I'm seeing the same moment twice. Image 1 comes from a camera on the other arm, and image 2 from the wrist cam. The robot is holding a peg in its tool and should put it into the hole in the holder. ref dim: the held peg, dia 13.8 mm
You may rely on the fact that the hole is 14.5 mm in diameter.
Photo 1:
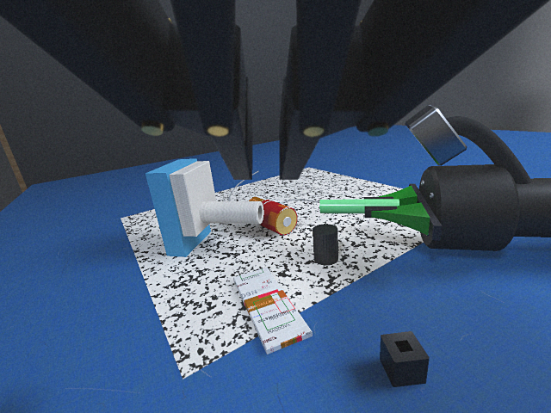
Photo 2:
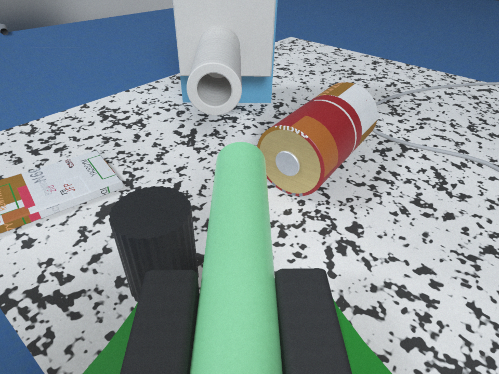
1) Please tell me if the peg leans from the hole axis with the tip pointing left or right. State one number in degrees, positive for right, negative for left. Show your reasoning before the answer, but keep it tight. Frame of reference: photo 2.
Tip at (240, 163)
50 mm back along its center line: (237, 327)
If it were straight, that would be at (244, 328)
The difference has a component of 7.4 px left
At about 5.97 px/mm, that's 7.4 / 5.97 = 1.2 mm
Its tail end leans asin(1.2 / 50) = 1° that way, so its tip points right
=> 1
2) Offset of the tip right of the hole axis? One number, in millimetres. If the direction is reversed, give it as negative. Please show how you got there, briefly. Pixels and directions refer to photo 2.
Tip at (240, 163), hole at (214, 90)
Gap along the axis ≈ 59.2 mm
Pushed straight in, it lands at (239, 84)
Its miss has a component of 24.5 px right
Scale that way ≈ 2.41 px/mm
Offset = 24.5 / 2.41 = 10.2 mm
=> 10.2
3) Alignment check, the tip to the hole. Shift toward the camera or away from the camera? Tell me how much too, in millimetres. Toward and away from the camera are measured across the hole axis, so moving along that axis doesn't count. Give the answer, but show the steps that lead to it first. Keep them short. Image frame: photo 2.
Photo 2: tip at (240, 163), hole at (214, 90)
Photo 1: tip at (320, 206), hole at (260, 212)
Let g be the gap along the axis, d the offset away from photo 2's camera, and s the offset to the right in photo 2
s ≈ 10.2 mm
In photo 2 it looks 18.4 mm out along the axis: 0.38 g + 0.92 d - 0.08 s = 18.4
In photo 1 it looks 58.9 mm out along the axis: 0.95 g + 0.1 d + 0.29 s = 58.9
Solving: g = 59.3 mm, d = -3.6 mm
=> away, 3.6 mm
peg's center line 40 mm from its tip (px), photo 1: (363, 206)
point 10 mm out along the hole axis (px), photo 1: (269, 212)
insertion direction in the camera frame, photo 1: [-0.96, 0.00, 0.27]
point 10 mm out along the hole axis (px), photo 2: (213, 100)
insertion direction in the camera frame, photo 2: [-0.03, -0.61, 0.79]
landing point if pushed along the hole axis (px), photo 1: (263, 206)
